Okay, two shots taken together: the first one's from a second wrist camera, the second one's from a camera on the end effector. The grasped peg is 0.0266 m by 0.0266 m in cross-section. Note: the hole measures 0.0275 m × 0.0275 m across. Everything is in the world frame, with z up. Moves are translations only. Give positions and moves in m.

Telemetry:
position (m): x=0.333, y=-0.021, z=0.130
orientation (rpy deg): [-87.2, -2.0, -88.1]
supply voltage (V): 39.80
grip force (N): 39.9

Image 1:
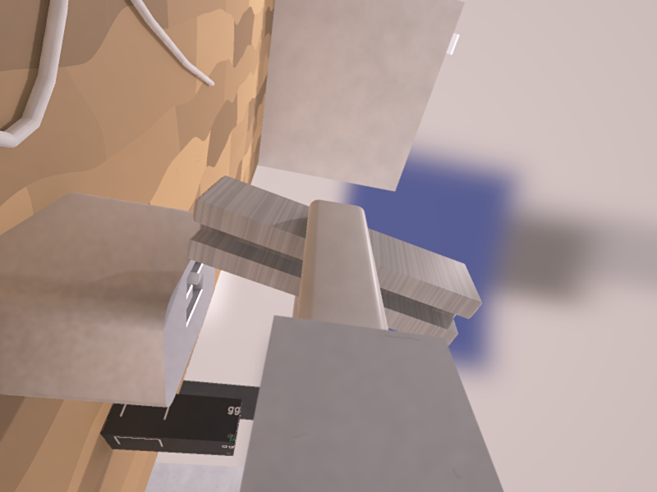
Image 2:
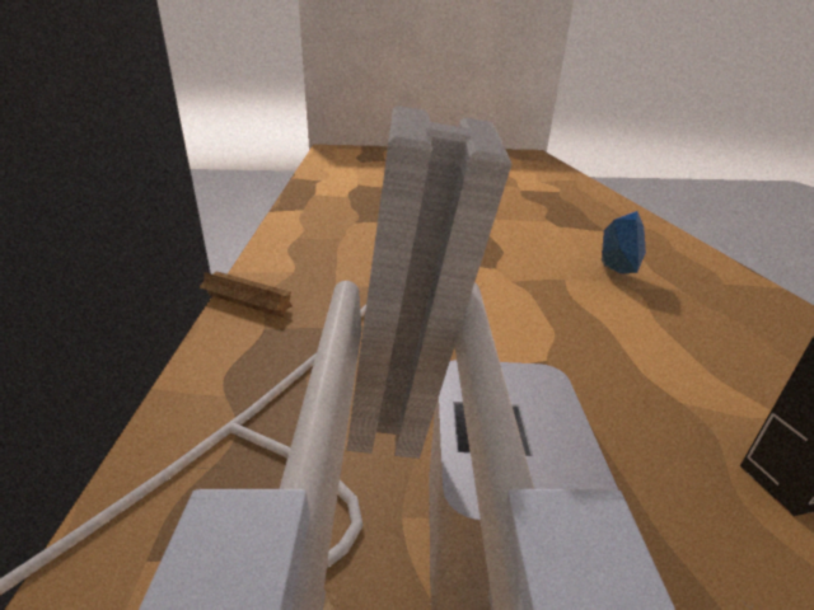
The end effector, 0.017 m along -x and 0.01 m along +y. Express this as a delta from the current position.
x=-0.017, y=0.010, z=0.000
